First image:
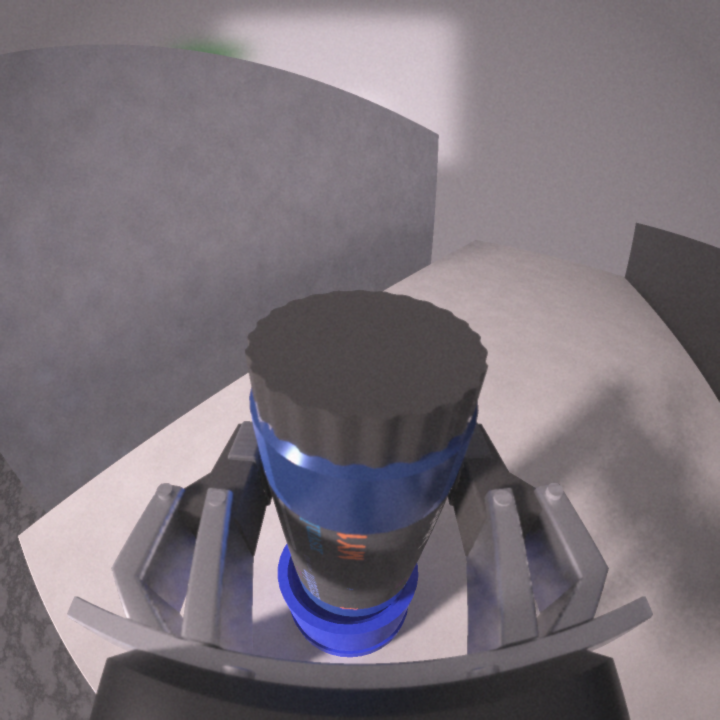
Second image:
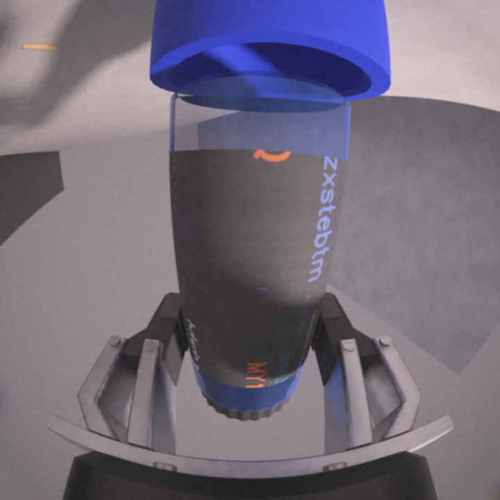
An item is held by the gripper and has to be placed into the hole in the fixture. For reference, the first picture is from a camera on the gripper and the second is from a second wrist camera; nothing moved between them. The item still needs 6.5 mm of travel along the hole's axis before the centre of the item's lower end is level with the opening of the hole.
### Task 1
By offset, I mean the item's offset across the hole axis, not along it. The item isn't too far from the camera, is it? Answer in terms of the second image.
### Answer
No, it isn't.
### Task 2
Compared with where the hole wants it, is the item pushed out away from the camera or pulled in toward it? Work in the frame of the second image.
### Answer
Pulled in
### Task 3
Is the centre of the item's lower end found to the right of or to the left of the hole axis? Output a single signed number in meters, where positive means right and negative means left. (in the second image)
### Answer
-0.0028
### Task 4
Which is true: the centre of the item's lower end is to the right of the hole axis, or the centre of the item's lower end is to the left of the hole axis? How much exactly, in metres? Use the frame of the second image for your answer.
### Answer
left, 0.0028 m
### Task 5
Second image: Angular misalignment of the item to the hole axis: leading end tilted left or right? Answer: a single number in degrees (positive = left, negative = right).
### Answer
-1
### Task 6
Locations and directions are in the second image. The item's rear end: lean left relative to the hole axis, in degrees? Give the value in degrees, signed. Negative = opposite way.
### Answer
1
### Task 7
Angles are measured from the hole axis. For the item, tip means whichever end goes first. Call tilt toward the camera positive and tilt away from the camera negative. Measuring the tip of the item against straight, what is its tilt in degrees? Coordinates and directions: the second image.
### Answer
-3°
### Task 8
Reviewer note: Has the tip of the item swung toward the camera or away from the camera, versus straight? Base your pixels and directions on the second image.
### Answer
The tip has swung 3° away from the camera.
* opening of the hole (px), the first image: (347, 569)
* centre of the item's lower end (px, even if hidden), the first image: (353, 567)
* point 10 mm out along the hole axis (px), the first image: (347, 561)
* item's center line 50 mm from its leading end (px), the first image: (356, 522)
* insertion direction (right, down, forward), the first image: [-0.01, 0.86, 0.51]
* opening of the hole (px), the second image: (270, 80)
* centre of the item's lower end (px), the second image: (260, 98)
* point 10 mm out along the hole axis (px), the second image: (269, 109)
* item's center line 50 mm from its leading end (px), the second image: (253, 245)
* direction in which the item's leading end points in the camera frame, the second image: [0.04, -0.91, -0.40]
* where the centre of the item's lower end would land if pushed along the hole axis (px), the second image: (261, 79)
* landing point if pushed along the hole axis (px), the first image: (353, 571)
